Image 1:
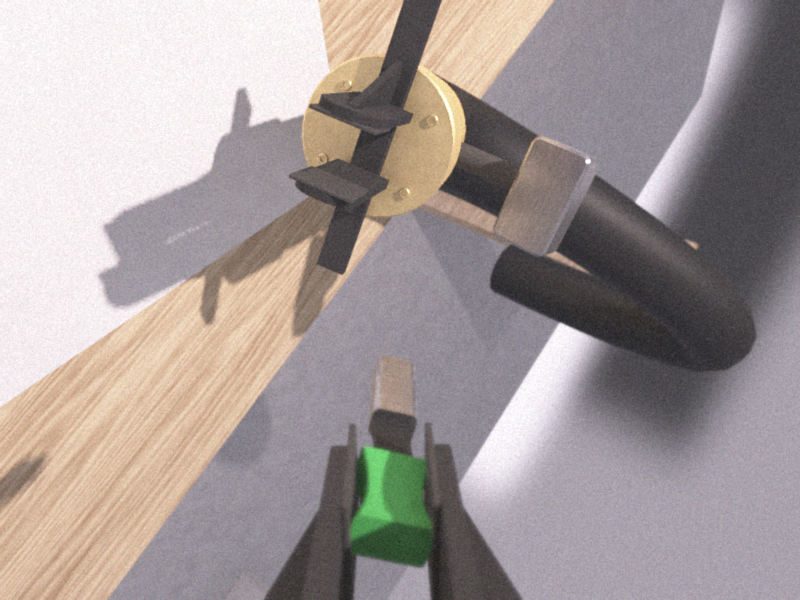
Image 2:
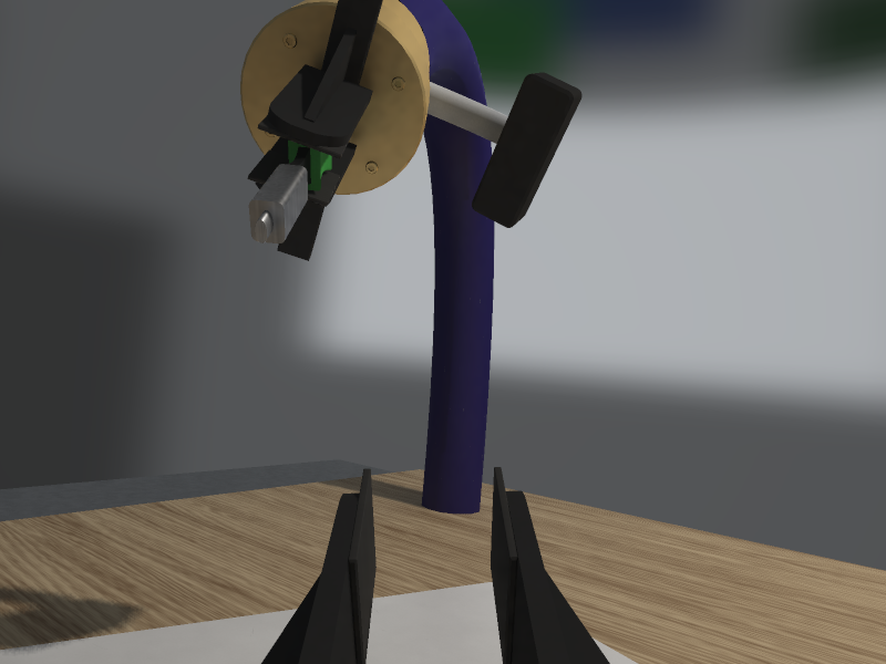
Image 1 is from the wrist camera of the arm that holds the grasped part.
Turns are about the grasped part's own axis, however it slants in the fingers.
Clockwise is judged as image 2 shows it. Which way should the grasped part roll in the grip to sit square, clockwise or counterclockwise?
Clockwise
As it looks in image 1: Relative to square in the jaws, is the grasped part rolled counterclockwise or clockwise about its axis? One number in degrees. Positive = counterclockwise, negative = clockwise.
-15
